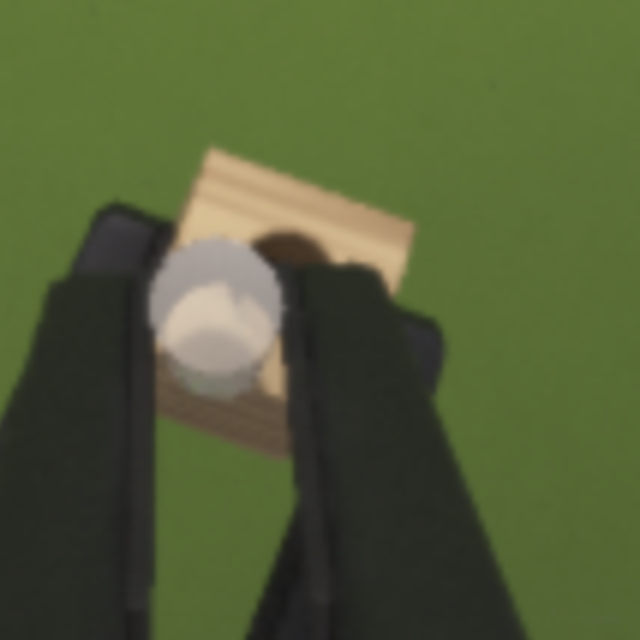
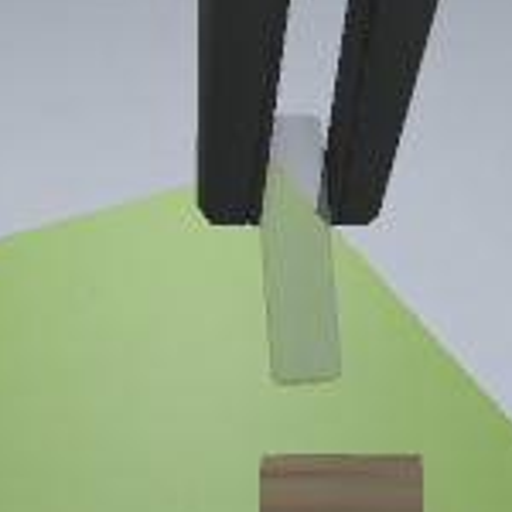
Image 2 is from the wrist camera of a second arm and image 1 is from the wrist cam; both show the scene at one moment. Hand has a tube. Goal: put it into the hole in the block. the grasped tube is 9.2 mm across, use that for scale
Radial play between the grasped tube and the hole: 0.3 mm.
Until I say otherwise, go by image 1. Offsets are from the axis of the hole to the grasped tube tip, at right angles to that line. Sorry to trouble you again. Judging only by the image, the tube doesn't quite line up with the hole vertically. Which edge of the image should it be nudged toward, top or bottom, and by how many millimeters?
Top, 5.8 mm
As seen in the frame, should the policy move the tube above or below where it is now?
Above
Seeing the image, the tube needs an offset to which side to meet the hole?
The right
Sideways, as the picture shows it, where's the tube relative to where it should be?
Too far left
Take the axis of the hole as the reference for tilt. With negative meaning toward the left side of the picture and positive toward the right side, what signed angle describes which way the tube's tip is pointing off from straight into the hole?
+6°
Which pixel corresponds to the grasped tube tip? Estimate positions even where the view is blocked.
(217, 342)
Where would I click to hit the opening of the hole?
(286, 287)
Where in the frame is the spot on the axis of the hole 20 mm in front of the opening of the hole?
(318, 253)
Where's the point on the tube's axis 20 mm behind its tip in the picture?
(217, 322)
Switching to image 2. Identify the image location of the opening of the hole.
(344, 460)
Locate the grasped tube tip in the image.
(307, 381)
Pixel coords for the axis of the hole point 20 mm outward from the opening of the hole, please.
(344, 311)
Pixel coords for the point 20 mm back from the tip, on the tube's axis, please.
(295, 228)
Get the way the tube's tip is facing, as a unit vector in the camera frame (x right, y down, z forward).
[0.09, 0.97, -0.24]
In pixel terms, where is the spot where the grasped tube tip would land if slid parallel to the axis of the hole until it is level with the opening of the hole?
(306, 454)
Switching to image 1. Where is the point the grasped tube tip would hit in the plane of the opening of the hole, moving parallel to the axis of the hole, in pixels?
(207, 353)
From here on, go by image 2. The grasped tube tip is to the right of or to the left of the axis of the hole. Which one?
Left
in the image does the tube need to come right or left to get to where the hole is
right
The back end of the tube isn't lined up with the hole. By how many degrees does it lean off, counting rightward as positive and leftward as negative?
-5°
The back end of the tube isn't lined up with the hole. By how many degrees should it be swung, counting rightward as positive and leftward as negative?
+5°
